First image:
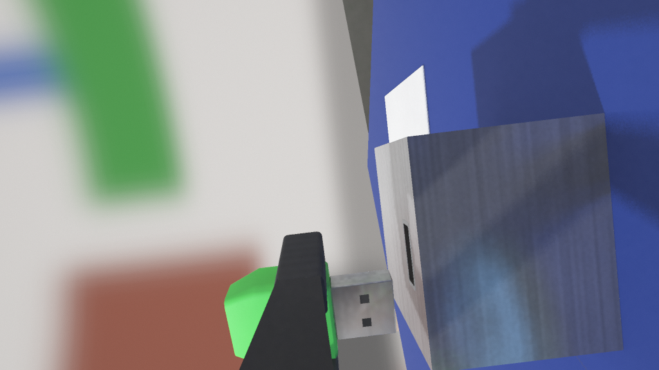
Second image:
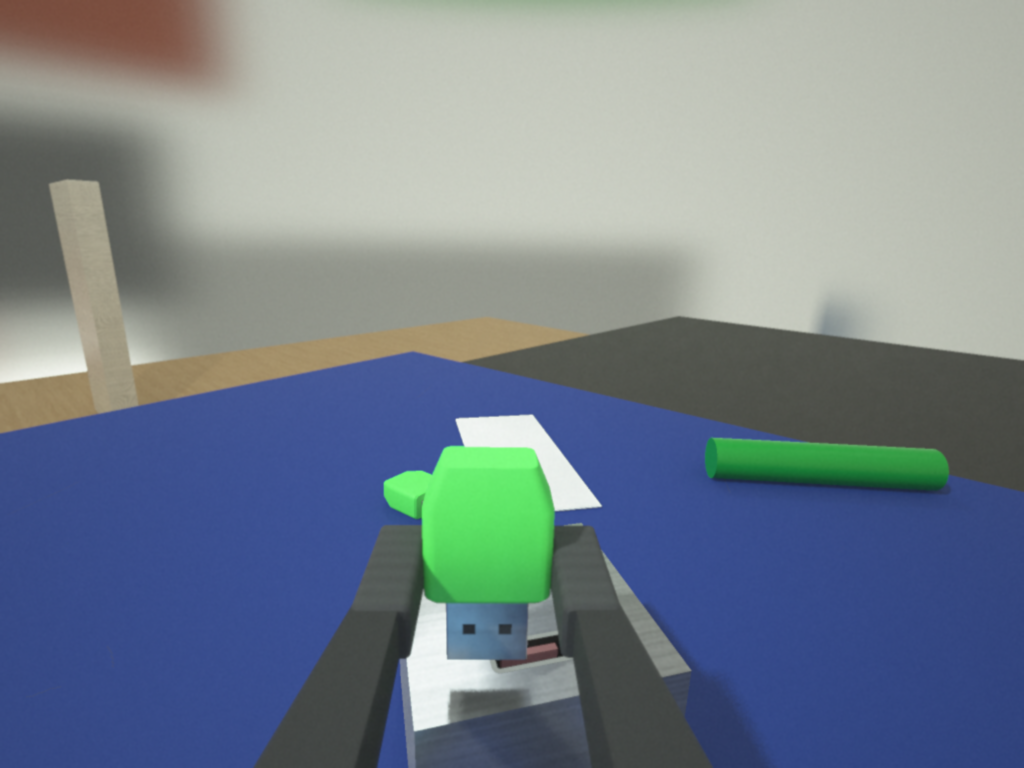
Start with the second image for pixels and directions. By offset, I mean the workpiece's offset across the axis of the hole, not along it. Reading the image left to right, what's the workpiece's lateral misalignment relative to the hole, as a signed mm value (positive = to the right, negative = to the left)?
-7 mm

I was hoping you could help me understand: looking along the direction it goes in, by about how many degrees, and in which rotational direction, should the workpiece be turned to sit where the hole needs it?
13° counterclockwise

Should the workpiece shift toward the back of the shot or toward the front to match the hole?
Toward the back

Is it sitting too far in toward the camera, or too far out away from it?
Too far in toward the camera

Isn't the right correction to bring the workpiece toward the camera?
No
